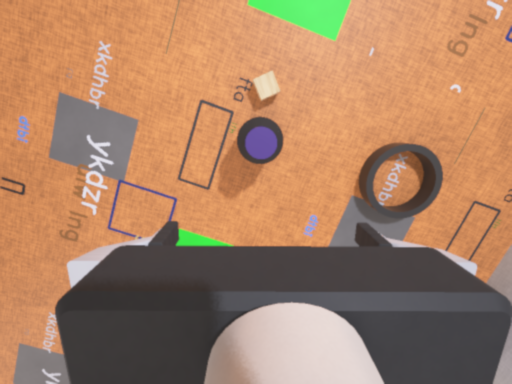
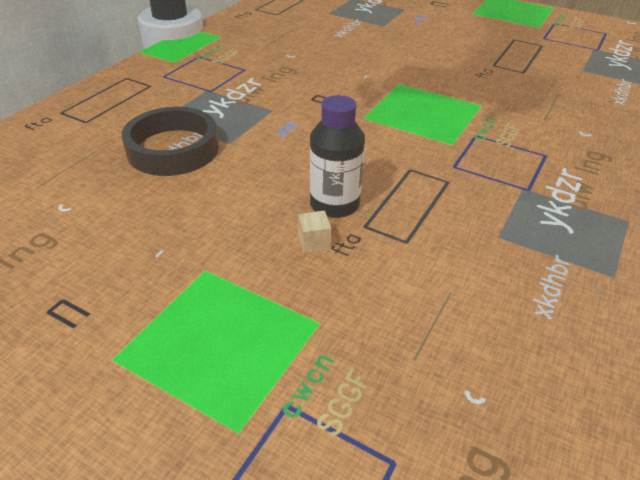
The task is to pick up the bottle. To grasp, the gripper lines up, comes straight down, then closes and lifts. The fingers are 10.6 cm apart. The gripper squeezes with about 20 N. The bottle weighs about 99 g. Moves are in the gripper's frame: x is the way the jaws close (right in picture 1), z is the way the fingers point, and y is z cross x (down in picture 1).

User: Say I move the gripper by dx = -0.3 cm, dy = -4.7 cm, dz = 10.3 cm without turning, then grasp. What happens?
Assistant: It's held firmly, and lifts cleanly.
